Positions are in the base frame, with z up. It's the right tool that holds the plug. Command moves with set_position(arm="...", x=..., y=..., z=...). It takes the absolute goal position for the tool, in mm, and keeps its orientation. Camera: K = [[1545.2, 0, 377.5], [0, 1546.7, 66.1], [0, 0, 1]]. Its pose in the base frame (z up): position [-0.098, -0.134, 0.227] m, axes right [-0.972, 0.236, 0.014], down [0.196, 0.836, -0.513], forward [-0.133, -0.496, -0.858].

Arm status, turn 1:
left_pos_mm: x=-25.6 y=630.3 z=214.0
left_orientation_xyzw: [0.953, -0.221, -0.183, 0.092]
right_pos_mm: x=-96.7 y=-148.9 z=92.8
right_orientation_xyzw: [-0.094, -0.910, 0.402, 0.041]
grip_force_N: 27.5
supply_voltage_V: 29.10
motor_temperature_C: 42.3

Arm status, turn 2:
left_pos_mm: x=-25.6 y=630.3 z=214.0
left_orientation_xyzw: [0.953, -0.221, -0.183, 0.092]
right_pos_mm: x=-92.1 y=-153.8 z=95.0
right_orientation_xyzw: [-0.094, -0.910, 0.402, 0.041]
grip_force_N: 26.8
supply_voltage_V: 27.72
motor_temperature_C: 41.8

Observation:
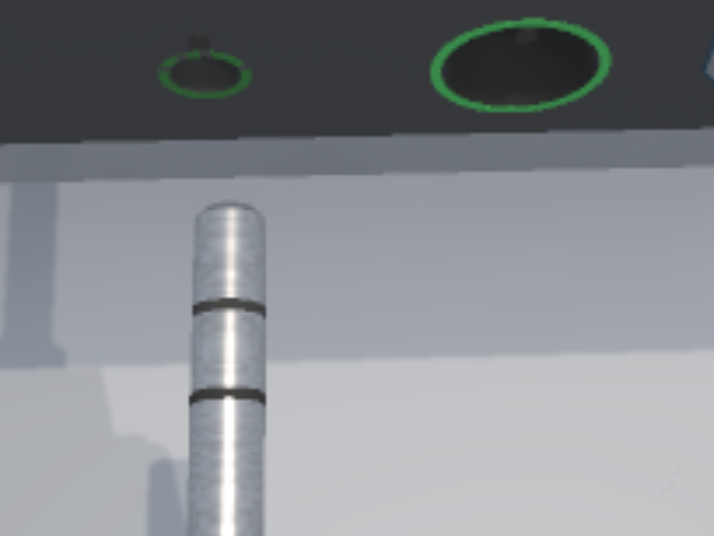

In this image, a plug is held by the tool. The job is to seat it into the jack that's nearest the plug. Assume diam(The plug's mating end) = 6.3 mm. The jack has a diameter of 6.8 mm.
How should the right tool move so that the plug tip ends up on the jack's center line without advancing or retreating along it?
set_position(arm="right", x=-89.5, y=-154.3, z=94.4)
